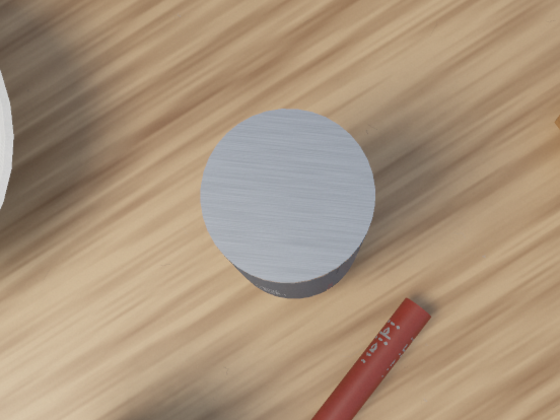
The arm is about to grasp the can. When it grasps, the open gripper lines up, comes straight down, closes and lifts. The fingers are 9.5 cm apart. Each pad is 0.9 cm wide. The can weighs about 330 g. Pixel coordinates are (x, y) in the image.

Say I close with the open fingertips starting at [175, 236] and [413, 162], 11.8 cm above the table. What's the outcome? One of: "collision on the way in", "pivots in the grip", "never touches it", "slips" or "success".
success
